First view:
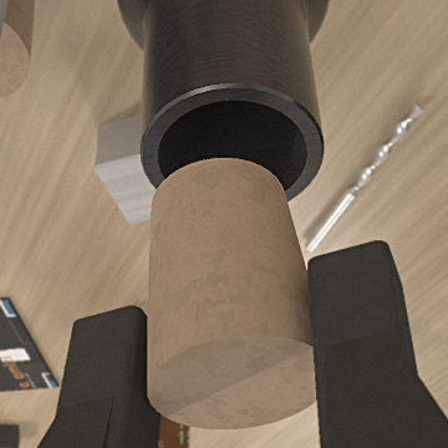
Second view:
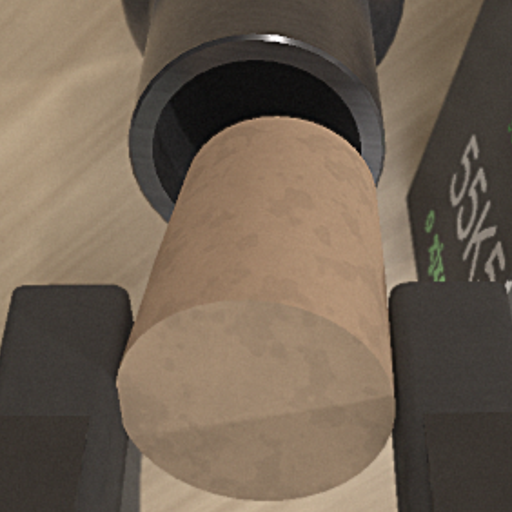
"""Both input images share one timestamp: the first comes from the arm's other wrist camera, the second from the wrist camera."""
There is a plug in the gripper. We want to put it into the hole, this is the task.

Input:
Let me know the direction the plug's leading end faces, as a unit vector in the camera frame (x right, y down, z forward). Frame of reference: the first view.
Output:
[-0.11, -0.81, 0.57]
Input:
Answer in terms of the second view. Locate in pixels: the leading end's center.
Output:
(280, 201)
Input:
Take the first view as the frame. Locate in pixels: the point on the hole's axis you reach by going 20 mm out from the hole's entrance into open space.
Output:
(238, 271)
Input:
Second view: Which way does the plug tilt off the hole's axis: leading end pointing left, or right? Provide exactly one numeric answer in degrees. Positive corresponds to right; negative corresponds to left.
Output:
4
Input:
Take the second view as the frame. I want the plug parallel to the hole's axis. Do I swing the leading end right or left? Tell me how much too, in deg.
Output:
left, 4 degrees
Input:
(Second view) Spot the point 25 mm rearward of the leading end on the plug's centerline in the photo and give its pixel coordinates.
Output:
(258, 379)
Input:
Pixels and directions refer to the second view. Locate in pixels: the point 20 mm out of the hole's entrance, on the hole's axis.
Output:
(252, 276)
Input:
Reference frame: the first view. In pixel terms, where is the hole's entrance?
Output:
(232, 158)
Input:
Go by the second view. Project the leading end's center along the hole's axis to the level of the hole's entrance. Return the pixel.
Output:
(280, 154)
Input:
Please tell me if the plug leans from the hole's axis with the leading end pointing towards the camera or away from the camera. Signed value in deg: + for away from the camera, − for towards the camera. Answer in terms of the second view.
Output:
0
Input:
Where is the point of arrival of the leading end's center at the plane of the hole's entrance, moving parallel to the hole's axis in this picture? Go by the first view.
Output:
(217, 163)
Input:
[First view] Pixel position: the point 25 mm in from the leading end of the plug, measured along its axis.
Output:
(237, 362)
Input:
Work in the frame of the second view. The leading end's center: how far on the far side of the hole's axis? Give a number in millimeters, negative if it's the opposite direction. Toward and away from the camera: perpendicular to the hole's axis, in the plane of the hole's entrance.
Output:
-0.1
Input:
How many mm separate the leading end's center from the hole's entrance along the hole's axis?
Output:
8.4 mm
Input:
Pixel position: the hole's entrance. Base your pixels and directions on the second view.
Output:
(257, 155)
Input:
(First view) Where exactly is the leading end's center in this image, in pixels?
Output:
(219, 207)
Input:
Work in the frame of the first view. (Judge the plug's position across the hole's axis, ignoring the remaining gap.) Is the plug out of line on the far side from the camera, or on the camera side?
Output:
On the far side from the camera, 0.9 mm.
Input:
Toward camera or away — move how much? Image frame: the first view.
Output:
0.9 mm toward the camera.
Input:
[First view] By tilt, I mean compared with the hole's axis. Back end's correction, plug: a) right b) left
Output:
b
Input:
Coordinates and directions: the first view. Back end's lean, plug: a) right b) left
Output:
a
